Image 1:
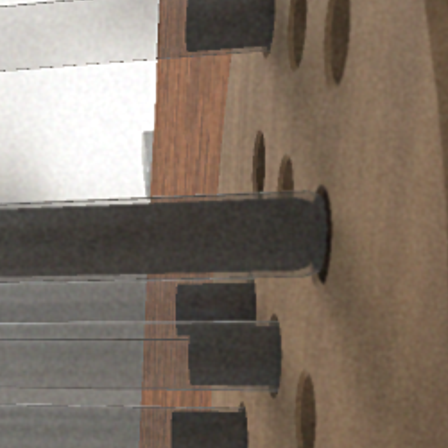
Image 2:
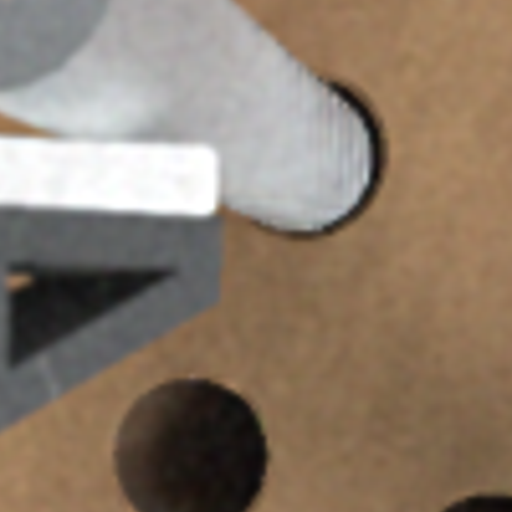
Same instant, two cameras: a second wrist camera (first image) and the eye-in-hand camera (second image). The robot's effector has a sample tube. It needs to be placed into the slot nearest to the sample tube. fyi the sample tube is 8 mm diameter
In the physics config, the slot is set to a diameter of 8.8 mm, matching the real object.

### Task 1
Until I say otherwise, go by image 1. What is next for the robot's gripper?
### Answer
It's lined up and straight, so push it straight in.
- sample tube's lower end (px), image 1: (317, 233)
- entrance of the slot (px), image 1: (319, 237)
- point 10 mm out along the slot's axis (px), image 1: (202, 240)
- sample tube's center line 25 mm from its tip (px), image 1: (36, 242)
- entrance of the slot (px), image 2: (302, 153)
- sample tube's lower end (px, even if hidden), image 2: (301, 159)
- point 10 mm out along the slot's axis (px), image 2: (278, 138)
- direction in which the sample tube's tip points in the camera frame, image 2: [0.19, 0.01, 0.98]
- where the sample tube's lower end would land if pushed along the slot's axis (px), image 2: (301, 160)
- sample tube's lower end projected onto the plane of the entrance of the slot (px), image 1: (319, 233)

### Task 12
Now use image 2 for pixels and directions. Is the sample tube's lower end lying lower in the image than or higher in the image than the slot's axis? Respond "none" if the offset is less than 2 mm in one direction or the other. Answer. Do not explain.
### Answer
none

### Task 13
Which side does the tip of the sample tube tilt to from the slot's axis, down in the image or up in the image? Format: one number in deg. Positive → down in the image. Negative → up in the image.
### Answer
0
